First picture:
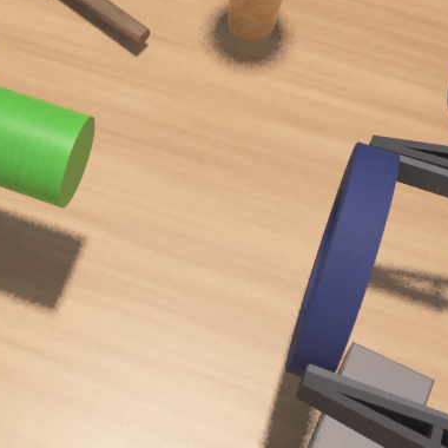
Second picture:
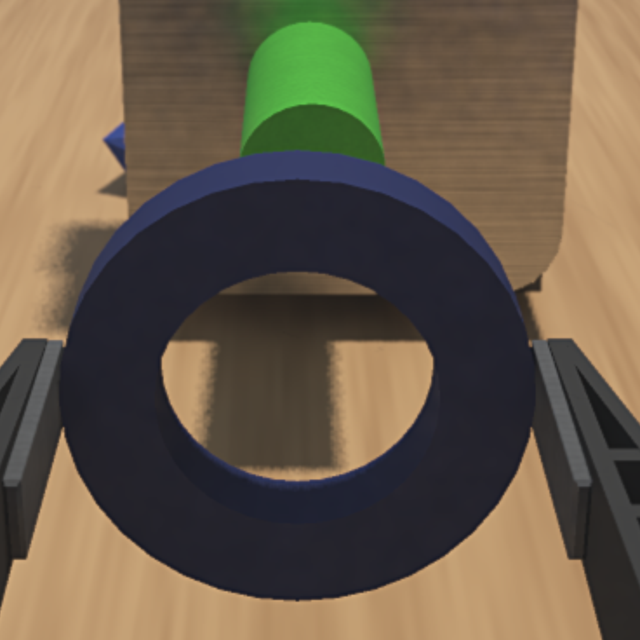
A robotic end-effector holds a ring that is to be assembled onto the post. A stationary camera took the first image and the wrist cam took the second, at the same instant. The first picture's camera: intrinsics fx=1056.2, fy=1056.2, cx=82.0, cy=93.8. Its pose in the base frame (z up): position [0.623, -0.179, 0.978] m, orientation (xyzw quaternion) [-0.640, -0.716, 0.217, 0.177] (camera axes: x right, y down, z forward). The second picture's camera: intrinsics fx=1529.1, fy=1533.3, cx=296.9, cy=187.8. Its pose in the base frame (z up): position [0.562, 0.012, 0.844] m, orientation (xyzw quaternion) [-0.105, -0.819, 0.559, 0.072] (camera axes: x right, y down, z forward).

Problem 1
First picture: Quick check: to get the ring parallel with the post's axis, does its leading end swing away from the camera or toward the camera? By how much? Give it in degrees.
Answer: 0 degrees

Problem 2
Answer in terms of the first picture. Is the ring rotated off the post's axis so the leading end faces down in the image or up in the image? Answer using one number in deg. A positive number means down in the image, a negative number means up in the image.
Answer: 0

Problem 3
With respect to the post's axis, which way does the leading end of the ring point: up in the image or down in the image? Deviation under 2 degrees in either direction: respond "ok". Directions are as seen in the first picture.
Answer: ok

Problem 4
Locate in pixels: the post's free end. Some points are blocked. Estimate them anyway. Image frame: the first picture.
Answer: (77, 162)

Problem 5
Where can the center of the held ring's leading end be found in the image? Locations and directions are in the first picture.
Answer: (320, 255)

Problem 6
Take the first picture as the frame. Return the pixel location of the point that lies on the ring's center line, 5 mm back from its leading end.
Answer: (342, 262)

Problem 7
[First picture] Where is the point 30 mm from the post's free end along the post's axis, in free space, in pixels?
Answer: (199, 202)

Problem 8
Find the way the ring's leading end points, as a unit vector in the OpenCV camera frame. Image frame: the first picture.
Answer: [-0.93, -0.30, 0.21]

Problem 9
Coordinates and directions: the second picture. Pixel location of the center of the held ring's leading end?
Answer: (297, 363)

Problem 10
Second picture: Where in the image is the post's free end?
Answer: (312, 174)

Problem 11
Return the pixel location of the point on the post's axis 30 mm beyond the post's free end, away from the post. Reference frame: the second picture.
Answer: (314, 253)

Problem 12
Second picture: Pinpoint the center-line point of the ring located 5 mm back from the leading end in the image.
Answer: (297, 383)

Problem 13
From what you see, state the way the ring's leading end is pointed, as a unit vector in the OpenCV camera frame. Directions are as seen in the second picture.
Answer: [0.00, -0.36, 0.93]

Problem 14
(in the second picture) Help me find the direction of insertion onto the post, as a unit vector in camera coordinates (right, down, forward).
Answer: [0.00, -0.36, 0.93]

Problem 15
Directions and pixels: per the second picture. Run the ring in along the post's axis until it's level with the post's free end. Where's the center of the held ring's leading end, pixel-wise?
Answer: (297, 181)

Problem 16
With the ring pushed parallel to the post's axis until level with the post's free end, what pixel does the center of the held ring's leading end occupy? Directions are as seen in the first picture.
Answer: (74, 172)
